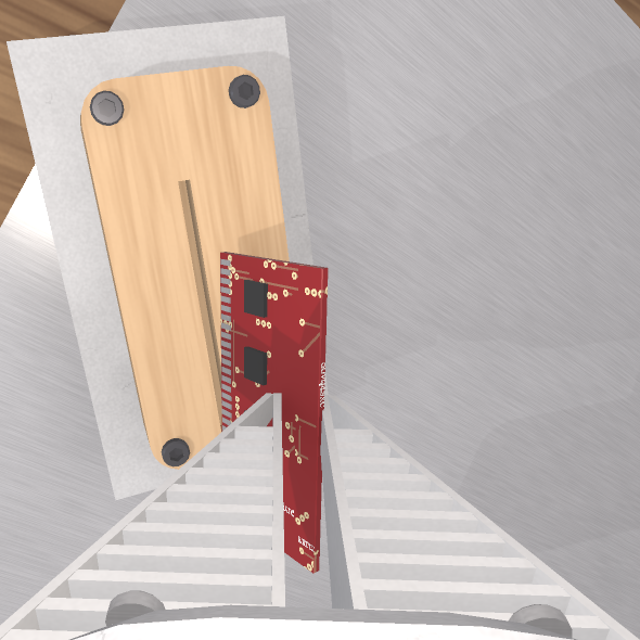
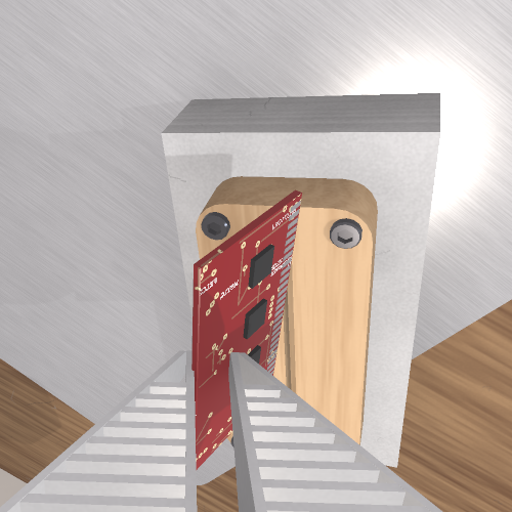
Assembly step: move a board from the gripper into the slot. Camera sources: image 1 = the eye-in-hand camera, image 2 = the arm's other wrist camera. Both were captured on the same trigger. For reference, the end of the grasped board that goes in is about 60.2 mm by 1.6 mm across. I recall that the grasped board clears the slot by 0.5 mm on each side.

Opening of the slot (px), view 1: x=207, y=315
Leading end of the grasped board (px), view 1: x=223, y=385
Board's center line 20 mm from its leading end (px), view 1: x=281, y=411
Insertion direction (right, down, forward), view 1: [-0.29, -0.23, 0.93]
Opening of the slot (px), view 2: x=289, y=333
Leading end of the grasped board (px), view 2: x=281, y=304
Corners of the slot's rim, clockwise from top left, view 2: x=279, y=230, x=291, y=230, x=296, y=415, x=287, y=413
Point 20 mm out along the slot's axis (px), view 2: x=272, y=391
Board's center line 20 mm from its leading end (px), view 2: x=228, y=353
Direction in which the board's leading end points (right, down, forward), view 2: [0.66, -0.48, 0.57]
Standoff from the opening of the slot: 6.8 mm
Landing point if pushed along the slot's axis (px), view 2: x=287, y=287
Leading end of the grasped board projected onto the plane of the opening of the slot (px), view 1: x=216, y=375

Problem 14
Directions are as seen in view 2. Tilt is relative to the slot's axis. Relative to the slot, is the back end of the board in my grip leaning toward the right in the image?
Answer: No

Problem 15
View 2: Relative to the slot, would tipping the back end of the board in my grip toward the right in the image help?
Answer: Yes

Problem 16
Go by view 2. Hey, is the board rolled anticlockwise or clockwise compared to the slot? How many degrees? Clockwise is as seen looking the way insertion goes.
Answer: 9° clockwise

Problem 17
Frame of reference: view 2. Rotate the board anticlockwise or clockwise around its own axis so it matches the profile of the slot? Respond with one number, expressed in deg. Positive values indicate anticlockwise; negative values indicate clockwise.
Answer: +9

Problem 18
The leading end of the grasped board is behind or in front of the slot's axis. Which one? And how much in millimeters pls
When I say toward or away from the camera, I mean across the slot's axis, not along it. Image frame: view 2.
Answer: 14.4 mm in front

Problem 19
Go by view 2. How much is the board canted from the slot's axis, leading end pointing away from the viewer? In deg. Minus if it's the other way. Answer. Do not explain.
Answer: -4

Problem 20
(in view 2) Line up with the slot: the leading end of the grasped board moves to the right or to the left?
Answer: Right

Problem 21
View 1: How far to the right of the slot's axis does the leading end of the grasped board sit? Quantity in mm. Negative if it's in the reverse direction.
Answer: +2.1

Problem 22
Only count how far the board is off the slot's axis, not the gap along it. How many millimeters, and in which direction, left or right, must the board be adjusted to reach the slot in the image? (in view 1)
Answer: 2.1 mm, left
